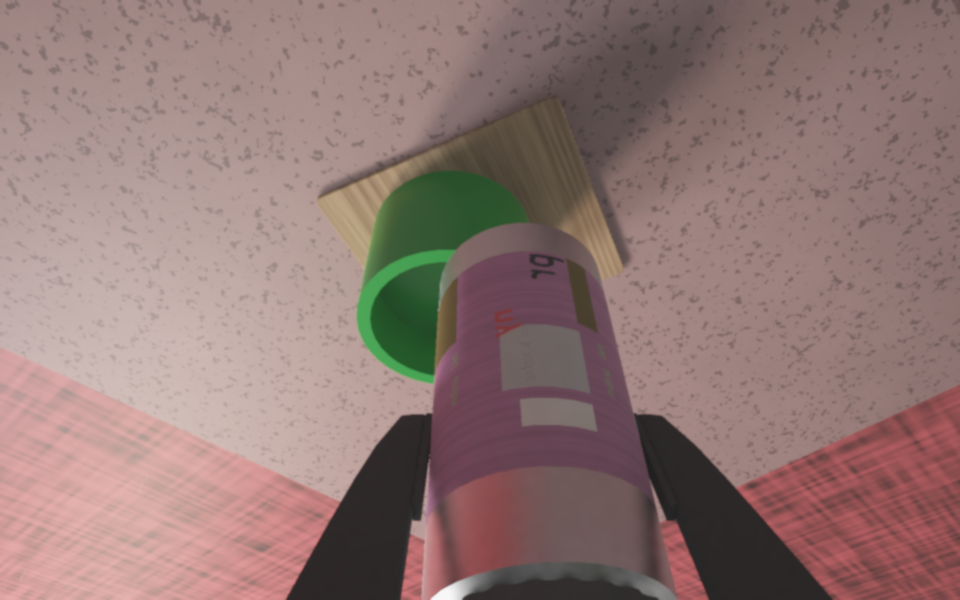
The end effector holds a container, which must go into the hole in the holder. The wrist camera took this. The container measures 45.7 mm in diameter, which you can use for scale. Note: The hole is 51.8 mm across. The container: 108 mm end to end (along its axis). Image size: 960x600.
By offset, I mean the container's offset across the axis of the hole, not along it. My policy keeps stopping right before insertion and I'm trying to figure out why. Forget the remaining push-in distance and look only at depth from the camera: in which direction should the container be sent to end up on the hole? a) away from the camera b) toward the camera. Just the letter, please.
a

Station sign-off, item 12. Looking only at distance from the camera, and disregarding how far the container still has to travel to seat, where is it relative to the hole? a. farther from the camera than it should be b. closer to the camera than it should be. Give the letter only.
b

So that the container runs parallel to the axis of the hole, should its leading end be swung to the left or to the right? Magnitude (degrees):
0°

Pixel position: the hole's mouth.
(449, 324)

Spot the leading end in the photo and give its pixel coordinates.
(519, 284)

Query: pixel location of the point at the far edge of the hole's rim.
(452, 376)

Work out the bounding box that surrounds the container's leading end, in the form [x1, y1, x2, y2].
[447, 225, 591, 336]

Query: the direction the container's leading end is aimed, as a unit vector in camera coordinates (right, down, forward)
[-0.01, -0.66, 0.75]

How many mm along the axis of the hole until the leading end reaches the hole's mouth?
11.4 mm

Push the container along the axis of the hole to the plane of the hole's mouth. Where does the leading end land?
(517, 260)
